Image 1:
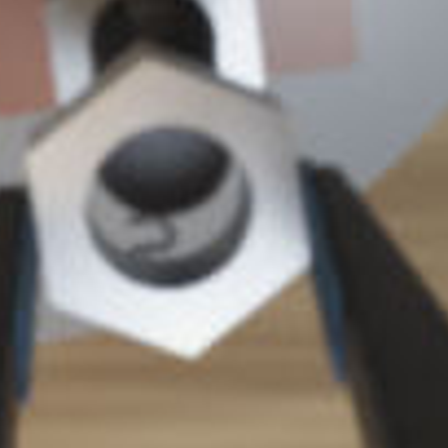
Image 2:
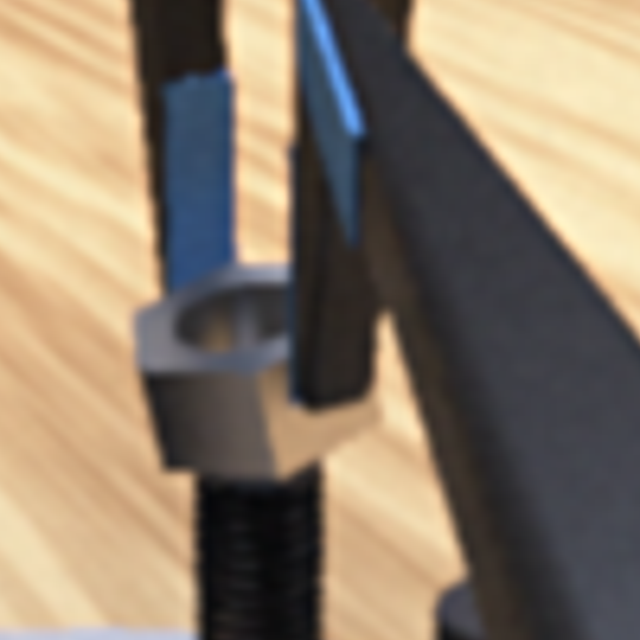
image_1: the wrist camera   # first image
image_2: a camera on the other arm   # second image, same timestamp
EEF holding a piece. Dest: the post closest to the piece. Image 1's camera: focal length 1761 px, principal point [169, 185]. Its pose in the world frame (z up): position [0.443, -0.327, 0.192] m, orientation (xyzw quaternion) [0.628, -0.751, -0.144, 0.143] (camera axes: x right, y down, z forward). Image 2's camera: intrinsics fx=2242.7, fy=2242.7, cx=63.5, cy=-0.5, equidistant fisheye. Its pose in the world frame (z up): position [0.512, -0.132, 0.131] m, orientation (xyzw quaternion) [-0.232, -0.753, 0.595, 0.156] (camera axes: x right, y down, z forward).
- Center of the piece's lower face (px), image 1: [161, 180]
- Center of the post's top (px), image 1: [162, 154]
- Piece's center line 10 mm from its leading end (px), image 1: [167, 201]
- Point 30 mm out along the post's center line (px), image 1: [172, 279]
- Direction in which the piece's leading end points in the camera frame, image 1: [-0.06, -0.21, 0.98]
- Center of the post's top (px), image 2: [258, 455]
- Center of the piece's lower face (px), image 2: [267, 418]
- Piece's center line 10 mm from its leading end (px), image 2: [250, 342]
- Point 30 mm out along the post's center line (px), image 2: [255, 211]
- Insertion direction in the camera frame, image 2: [0.04, 0.97, 0.24]
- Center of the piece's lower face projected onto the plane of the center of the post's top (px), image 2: [267, 453]
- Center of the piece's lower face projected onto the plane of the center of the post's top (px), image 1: [160, 163]
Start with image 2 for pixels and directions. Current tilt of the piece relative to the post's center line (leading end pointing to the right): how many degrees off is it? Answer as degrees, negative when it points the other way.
11
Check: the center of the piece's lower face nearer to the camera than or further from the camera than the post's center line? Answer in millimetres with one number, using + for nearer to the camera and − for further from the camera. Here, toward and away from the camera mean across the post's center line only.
-0.3
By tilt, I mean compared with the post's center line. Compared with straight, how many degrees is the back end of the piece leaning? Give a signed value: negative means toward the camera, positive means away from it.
-4°
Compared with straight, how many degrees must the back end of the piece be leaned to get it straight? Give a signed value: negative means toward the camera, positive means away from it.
+4°
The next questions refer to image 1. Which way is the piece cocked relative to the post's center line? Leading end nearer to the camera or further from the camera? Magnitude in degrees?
11 degrees further
